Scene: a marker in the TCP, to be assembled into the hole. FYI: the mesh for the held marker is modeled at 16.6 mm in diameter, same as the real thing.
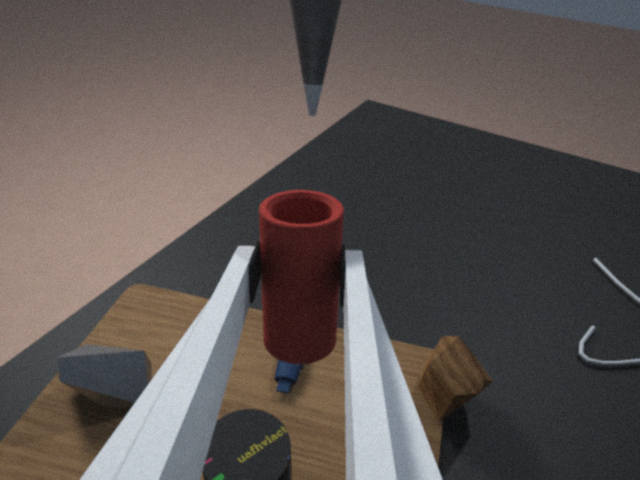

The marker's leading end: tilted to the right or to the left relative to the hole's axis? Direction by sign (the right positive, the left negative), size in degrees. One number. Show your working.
Leading end at (312, 115)
20 mm back along its center line: (314, 30)
If it were straight, that would be at (314, 31)
The difference has a component of 0.5 px to the right
At about 4.21 px/mm, that's 0.5 / 4.21 = 0.1 mm
Its tail end leans asin(0.1 / 20) = 0° that way
=> 0
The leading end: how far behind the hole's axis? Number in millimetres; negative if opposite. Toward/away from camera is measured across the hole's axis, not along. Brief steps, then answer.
Leading end at (312, 115), hole at (301, 207)
Gap along the axis ≈ 26.1 mm
Pushed straight in, it lands at (310, 207)
Its miss has a component of 0.1 px away from the viewer
Scale that way ≈ 1.59 px/mm
Offset = 0.1 / 1.59 = 0.1 mm
=> 0.1
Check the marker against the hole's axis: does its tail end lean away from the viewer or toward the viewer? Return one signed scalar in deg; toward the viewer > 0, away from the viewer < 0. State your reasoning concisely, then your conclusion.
If it were straight, the marker would be seen about 73° from end-on
It's seen about 80° from end-on
Its tail end leans 80 - 73 = 7° away from the viewer, so its leading end points toward the viewer
=> -7
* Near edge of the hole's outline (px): (301, 221)
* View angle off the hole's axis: 64°
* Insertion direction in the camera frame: [-0.03, 0.87, 0.50]
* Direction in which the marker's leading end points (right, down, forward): [-0.03, 0.92, 0.40]
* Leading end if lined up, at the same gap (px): (302, 115)
